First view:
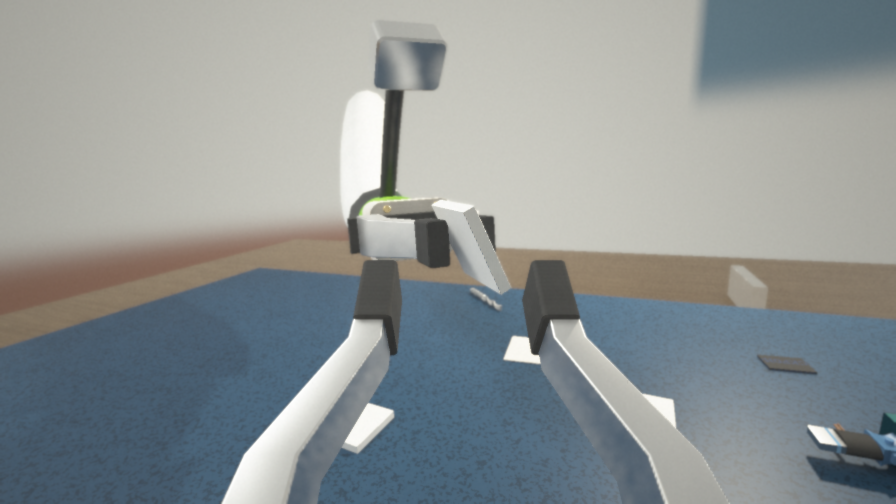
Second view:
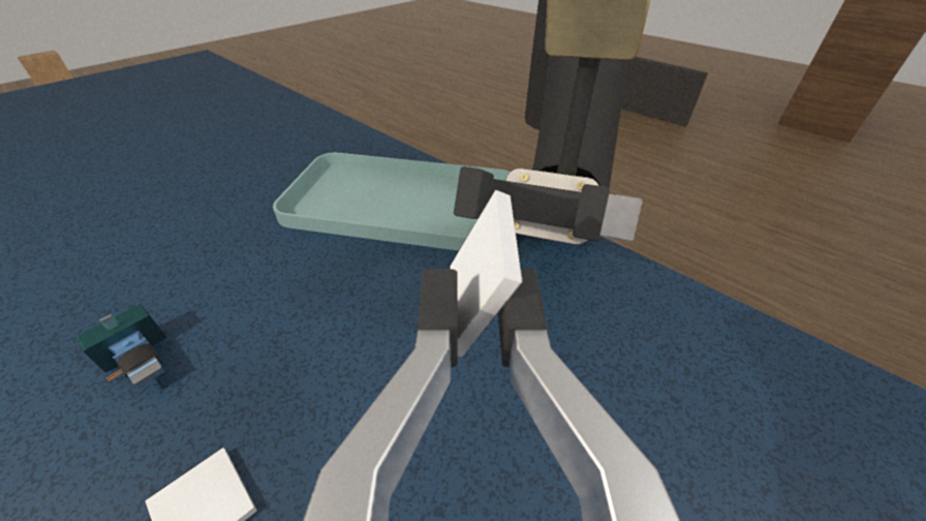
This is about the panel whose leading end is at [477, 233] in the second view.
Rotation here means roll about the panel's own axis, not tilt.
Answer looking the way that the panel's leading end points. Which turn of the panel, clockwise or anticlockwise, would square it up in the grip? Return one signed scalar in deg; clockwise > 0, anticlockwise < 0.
-23.8
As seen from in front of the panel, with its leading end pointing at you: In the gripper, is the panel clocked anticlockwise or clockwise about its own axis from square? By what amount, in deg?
23.8° anticlockwise
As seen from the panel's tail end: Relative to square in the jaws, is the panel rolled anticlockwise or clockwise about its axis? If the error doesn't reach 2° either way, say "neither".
clockwise
